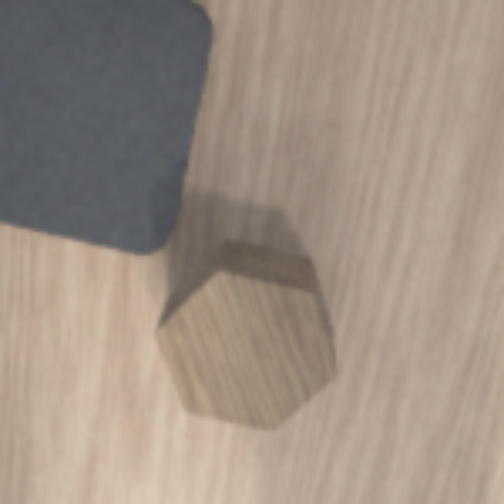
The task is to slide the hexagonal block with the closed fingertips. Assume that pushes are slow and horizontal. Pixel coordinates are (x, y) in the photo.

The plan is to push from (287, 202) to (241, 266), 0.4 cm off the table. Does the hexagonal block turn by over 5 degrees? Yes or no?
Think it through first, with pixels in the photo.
In the photo, it goes mostly down.
The center of mass is at (249, 334). Projected to the push's height, it's at (250, 321).
The push's line passes left of the center of mass.
Pushing down, left of the center of mass, turns it counterclockwise.
Answer: Yes
